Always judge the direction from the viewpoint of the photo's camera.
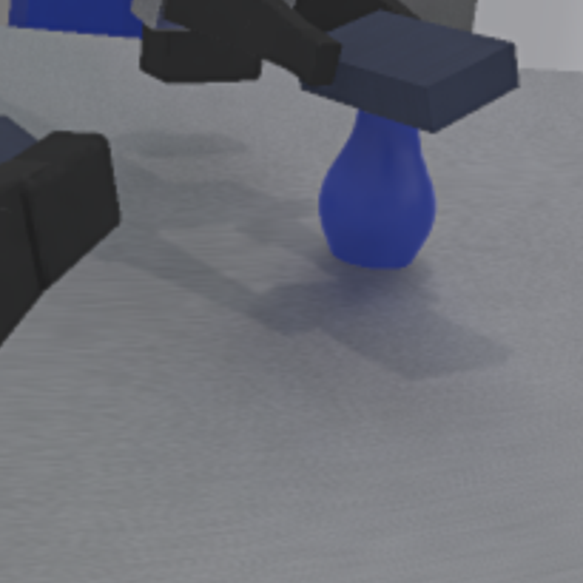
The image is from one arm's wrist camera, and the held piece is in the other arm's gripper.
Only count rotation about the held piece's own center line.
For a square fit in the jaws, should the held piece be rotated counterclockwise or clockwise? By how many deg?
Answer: clockwise, 18.8°
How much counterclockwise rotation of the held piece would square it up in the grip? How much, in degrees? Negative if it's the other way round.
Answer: -18.8
